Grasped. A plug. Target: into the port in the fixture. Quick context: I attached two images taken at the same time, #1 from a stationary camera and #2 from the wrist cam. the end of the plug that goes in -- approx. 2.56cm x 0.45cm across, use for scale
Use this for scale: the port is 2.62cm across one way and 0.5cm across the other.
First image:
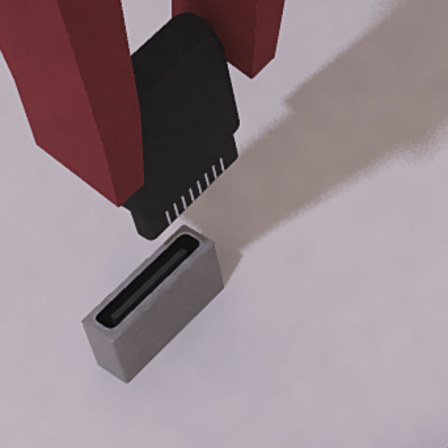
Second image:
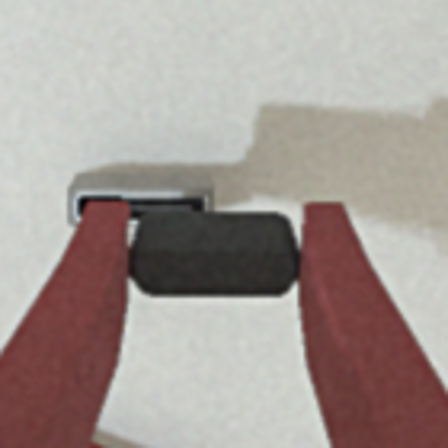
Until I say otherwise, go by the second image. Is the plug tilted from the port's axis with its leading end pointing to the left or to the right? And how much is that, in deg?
right, 2 deg
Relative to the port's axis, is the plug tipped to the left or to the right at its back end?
left
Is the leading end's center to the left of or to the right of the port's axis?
right
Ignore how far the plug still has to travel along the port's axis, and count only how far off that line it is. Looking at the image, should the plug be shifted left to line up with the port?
Yes
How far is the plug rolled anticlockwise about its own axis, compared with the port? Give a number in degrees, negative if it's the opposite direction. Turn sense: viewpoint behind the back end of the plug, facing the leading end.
0
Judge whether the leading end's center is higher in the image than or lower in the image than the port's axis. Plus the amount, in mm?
0 mm
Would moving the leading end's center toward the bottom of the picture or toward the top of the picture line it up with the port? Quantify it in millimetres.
0 mm
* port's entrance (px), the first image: (148, 280)
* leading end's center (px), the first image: (188, 193)
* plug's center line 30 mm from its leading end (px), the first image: (155, 76)
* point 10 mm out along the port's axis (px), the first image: (138, 246)
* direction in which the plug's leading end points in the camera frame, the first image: [0.10, 0.50, 0.86]
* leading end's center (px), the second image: (214, 222)
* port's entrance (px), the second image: (141, 208)
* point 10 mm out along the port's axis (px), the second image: (139, 220)
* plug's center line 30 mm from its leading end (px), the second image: (214, 268)
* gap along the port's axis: 11 mm
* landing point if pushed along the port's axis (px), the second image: (212, 208)
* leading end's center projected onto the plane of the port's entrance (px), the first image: (198, 233)
